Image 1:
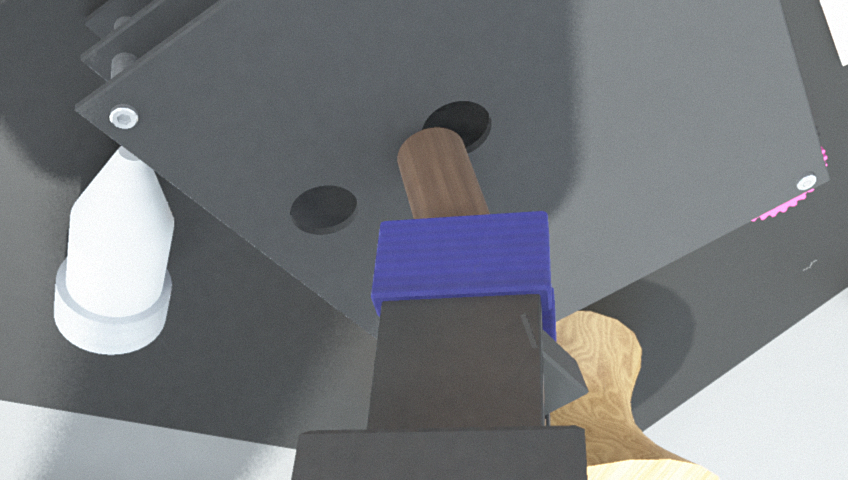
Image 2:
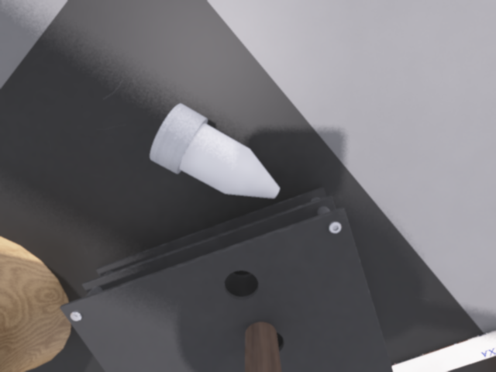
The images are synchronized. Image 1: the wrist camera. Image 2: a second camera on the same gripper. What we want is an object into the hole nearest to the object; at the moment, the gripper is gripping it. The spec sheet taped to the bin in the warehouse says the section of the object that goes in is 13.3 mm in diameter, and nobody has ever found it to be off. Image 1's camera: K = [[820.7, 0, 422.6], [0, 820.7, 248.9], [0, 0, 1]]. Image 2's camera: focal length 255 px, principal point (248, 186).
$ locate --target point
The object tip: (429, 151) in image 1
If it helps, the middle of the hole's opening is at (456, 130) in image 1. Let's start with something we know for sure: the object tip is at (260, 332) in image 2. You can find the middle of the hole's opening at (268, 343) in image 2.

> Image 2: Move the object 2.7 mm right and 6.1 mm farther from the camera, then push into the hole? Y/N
Yes. It's already straight, so go ahead.
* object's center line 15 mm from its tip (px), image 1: (447, 204)
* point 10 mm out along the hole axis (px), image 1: (469, 164)
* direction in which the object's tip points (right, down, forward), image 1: [-0.21, -0.73, 0.65]
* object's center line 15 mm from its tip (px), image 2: (262, 366)
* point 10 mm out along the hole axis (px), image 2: (269, 365)
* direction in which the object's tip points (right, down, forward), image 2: [0.00, -0.28, 0.96]
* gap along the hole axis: 0.1 mm
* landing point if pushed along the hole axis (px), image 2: (260, 332)
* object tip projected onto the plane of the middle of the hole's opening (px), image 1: (429, 150)
